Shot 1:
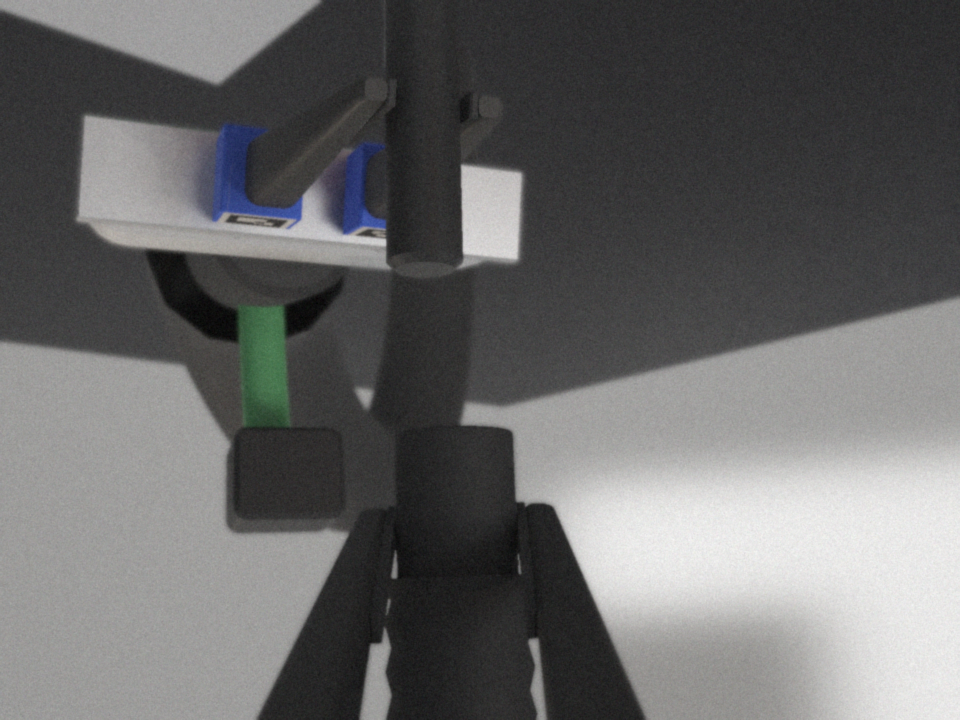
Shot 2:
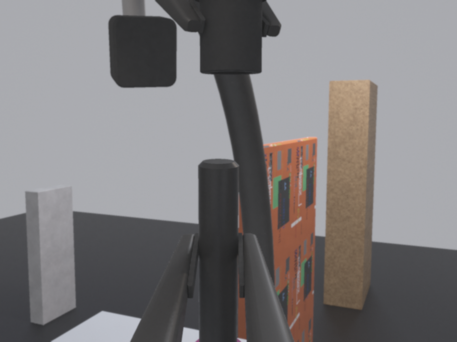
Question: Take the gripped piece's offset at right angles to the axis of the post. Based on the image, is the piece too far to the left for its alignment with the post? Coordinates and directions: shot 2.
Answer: No

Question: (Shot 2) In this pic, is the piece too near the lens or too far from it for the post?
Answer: Too far

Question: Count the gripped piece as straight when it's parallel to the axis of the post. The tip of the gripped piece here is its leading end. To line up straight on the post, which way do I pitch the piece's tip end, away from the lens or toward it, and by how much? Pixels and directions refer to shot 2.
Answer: Away from the lens, 2°

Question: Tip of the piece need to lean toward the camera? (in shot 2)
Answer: No

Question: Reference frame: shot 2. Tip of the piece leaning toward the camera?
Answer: Yes
